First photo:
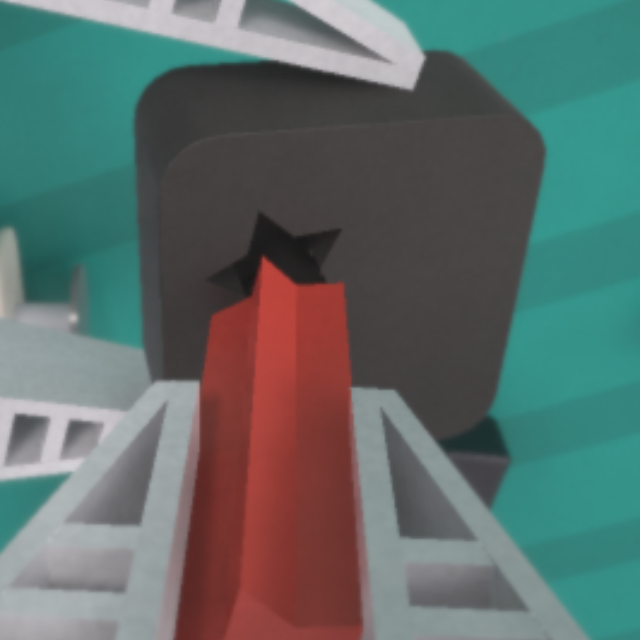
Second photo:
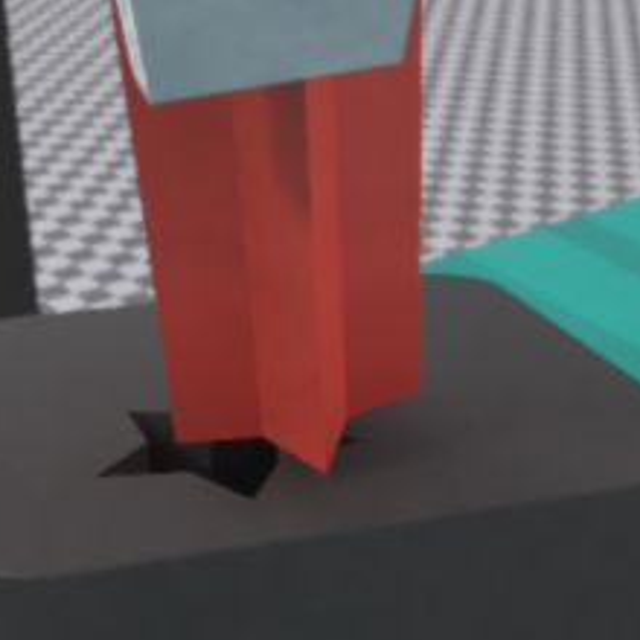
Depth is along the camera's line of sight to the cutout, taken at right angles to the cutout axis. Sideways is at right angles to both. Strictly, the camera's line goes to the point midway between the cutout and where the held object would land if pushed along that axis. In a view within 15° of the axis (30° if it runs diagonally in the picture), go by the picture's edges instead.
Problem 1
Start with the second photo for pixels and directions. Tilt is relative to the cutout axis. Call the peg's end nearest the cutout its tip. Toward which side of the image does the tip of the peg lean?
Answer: Right
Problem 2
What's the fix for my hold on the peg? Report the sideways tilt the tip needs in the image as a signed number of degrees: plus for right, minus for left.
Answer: -2°
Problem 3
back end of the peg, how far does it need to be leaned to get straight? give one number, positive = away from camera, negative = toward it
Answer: +16°
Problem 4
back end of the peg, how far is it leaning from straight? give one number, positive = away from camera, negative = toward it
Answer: -16°
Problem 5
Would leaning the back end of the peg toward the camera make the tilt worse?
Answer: Yes
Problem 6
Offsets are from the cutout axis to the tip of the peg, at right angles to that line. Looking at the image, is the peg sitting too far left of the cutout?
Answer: No
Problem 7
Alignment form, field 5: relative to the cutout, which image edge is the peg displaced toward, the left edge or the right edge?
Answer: Right edge
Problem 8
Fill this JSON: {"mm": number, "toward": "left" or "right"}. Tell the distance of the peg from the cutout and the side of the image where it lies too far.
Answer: {"mm": 4, "toward": "right"}
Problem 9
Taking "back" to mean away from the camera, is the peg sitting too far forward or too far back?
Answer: too far back
